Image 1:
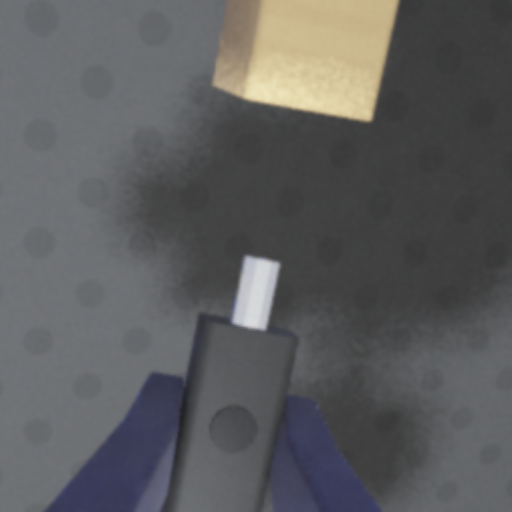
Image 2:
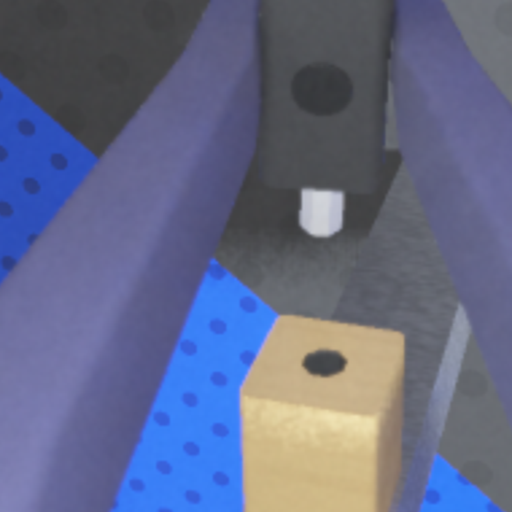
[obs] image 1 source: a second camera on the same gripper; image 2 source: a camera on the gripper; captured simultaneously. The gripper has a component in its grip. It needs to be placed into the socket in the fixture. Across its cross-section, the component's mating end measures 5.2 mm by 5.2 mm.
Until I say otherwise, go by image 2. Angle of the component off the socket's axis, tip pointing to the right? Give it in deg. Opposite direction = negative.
-1
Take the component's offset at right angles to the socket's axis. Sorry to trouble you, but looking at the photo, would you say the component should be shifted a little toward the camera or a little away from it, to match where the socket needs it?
away
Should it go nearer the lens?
No
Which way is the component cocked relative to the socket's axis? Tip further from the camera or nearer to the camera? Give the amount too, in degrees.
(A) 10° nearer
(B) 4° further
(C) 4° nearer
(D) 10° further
D
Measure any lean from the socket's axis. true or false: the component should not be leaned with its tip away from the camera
true
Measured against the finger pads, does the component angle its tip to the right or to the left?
left
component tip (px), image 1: (261, 259)
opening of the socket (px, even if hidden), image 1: (289, 102)
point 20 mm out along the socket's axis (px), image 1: (262, 240)
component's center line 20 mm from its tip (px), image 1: (235, 387)
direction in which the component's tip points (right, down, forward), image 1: [0.20, -0.96, -0.19]
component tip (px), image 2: (321, 222)
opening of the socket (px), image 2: (324, 362)
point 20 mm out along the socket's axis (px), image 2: (324, 235)
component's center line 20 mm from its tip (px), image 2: (325, 95)
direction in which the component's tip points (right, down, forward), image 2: [-0.04, 0.84, 0.54]
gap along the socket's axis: 22.6 mm
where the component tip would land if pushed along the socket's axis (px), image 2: (322, 367)
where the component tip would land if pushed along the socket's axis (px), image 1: (292, 103)
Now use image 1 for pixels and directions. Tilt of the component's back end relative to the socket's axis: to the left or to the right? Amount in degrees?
left, 1°
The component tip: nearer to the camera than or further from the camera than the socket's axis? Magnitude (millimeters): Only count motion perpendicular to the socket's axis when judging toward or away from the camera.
nearer, 1.1 mm
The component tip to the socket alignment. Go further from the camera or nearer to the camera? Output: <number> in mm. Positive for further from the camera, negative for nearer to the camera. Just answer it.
1.1
